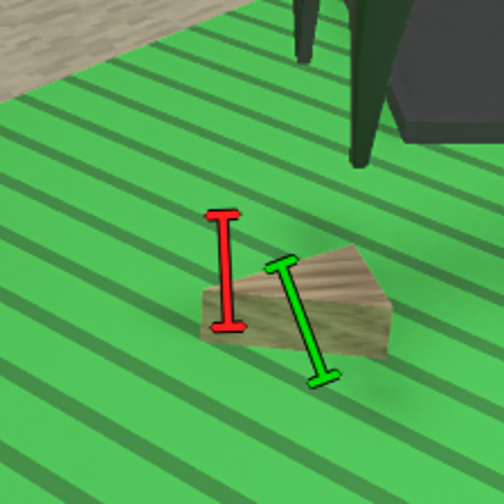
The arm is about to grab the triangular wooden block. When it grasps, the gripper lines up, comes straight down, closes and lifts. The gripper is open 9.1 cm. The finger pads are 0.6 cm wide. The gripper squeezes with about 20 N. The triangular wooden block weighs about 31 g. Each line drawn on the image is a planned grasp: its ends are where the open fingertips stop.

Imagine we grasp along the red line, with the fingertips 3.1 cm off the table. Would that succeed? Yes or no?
No
